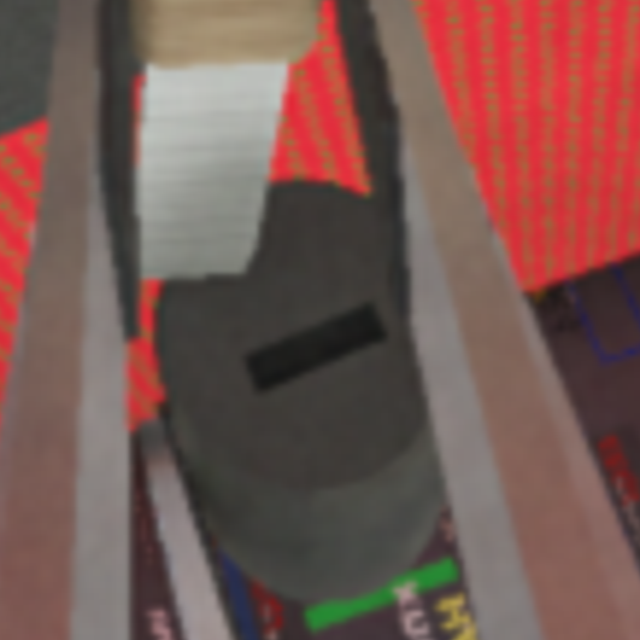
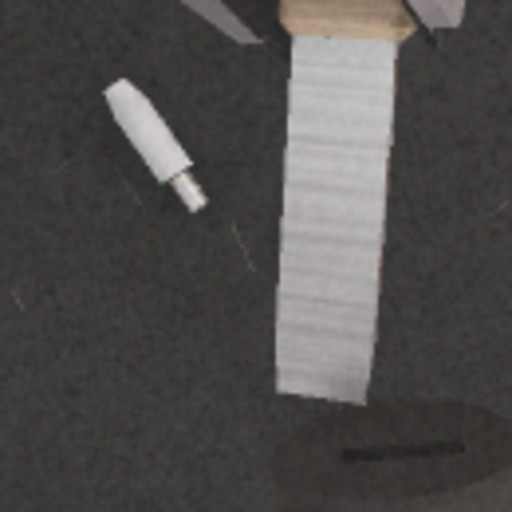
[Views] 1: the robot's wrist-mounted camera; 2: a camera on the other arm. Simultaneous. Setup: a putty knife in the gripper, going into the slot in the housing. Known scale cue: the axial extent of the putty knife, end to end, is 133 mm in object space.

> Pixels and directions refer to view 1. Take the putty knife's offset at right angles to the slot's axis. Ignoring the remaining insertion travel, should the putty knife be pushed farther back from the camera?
No.

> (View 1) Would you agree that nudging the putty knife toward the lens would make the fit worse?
No

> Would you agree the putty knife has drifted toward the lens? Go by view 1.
No

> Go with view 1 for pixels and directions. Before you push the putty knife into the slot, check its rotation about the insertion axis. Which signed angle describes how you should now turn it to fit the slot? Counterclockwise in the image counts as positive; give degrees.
+13.7°

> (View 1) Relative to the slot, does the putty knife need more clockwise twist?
No.

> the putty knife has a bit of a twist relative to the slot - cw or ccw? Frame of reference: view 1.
cw

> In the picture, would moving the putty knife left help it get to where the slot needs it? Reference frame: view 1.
No

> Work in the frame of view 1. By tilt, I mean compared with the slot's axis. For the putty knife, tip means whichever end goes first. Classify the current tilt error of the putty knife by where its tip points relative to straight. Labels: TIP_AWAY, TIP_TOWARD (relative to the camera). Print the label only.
TIP_TOWARD

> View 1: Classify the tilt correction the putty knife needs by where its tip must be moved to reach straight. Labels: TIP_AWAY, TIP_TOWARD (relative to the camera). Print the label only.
TIP_AWAY

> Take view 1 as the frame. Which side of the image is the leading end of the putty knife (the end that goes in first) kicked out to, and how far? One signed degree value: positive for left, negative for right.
9.2°

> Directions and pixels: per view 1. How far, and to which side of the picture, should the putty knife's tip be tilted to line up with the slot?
9.2° to the right

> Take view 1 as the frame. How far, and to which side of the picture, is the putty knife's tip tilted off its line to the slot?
9.2° to the left
